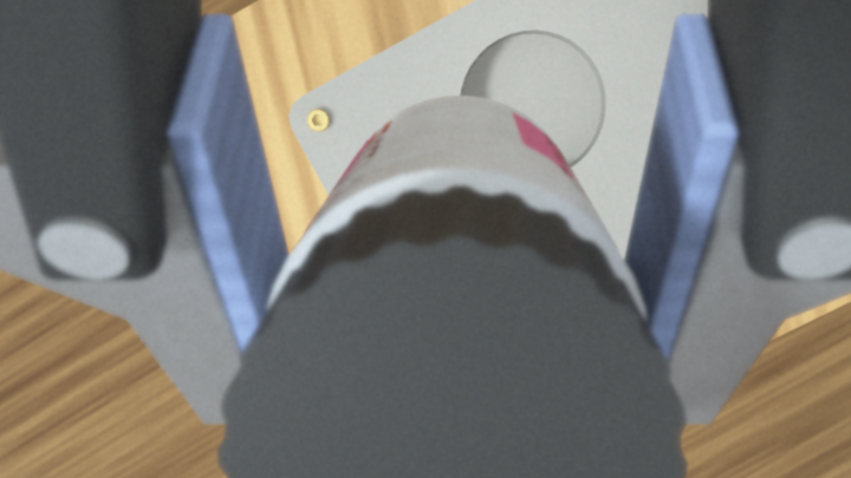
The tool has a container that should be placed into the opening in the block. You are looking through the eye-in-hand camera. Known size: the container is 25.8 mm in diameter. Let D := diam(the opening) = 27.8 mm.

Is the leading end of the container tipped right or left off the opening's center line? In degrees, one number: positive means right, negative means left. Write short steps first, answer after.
Leading end at [460, 211]
50 mm back along its center line: [454, 408]
If it were straight, that would be at [430, 295]
The difference has a component of 22.6 px right
At about 17.22 px/mm, that's 22.6 / 17.22 = 1.3 mm
Its back end leans asin(1.3 / 50) = 1° that way, so its leading end points left
Answer: -1
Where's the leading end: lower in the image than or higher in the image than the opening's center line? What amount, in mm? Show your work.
Leading end at [460, 211], opening at [532, 105]
Gap along the axis ≈ 75.5 mm
Pushed straight in, it lands at [473, 173]
Its miss has a component of 67.3 px down in the image
Scale that way ≈ 5.29 px/mm
Offset = 67.3 / 5.29 = 12.7 mm
Answer: lower, 12.7 mm
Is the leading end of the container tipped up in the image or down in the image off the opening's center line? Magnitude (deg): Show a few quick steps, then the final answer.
Leading end at [460, 211]
50 mm back along its center line: [454, 408]
If it were straight, that would be at [430, 295]
The difference has a component of 114.3 px down in the image
At about 16.7 px/mm, that's 114.3 / 16.7 = 6.8 mm
Its back end leans asin(6.8 / 50) = 8° that way, so its leading end points up in the image
Answer: up, 8 degrees
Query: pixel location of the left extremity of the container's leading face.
[362, 211]
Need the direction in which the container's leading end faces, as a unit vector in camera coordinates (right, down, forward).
[0.00, -0.32, 0.95]
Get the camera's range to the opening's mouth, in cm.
17.7 cm
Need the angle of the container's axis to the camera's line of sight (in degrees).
13 degrees
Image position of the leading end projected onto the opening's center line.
[563, 94]
